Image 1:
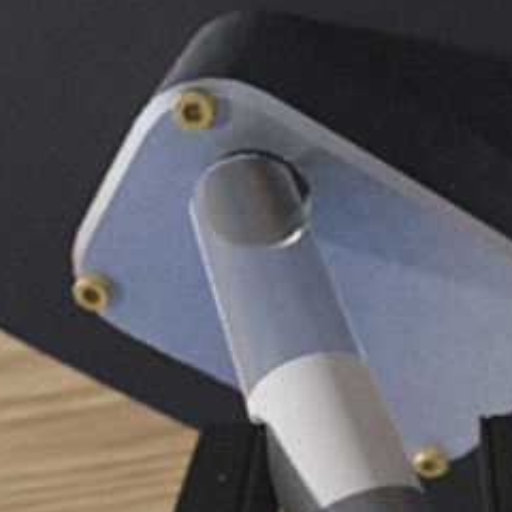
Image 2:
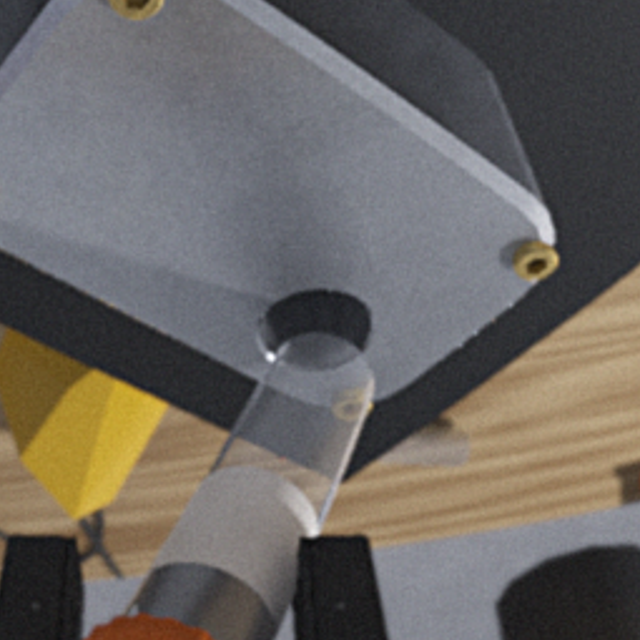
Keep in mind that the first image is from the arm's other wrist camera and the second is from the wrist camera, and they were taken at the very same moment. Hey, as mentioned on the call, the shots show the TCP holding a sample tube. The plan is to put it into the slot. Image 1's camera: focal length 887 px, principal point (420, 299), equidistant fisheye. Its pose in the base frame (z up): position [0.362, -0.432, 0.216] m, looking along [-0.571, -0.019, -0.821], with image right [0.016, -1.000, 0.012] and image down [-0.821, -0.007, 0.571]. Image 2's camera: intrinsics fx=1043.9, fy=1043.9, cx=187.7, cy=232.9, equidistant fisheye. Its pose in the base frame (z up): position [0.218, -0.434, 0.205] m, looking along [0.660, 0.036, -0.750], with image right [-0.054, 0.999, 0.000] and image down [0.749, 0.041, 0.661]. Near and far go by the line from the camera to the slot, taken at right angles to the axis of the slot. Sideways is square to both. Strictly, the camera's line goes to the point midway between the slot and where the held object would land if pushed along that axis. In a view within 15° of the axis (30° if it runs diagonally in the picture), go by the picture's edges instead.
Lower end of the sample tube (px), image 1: (240, 191)
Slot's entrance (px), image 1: (256, 201)
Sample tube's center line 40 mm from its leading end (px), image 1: (343, 478)
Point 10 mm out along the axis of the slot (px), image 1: (243, 242)
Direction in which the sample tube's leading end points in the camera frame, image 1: [-0.36, -0.74, 0.56]
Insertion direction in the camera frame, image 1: [-0.01, -0.57, 0.82]
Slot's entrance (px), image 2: (316, 331)
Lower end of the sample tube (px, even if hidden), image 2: (323, 375)
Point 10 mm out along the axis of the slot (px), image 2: (323, 395)
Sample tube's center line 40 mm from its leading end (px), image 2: (221, 585)
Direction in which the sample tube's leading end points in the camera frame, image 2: [0.34, -0.36, 0.87]
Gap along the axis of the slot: 4.0 mm
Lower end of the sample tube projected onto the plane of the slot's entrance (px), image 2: (321, 351)
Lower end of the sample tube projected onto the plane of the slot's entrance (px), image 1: (245, 176)

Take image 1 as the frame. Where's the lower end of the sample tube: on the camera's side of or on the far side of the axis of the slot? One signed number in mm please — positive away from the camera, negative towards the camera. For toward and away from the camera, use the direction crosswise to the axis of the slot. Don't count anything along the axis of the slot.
-2.9

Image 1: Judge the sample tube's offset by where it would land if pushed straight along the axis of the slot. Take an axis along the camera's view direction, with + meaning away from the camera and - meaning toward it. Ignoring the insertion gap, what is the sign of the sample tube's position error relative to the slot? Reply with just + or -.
-

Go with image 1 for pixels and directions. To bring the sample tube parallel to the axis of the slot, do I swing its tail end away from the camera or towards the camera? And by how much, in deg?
Towards, 9°

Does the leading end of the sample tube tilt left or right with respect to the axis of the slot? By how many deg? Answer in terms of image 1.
Left, 26°

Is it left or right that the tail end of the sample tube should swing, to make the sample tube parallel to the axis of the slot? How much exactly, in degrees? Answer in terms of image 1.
Left, 26°
